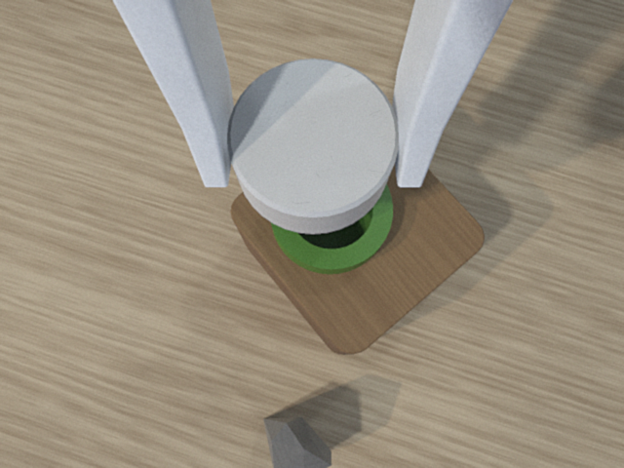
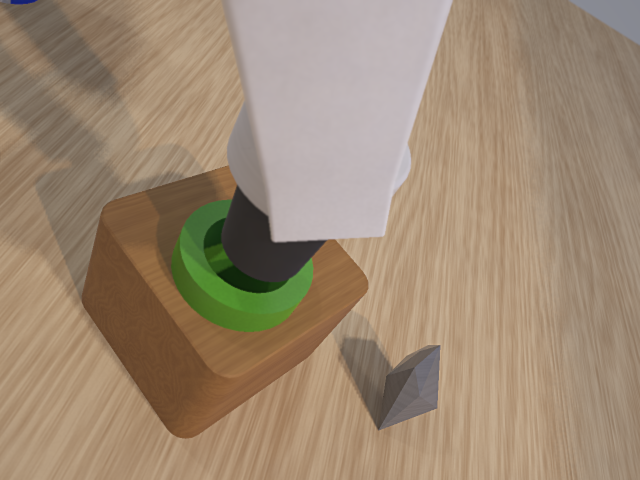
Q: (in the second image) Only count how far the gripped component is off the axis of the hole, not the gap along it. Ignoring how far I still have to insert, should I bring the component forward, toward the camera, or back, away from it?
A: I should bring it back.
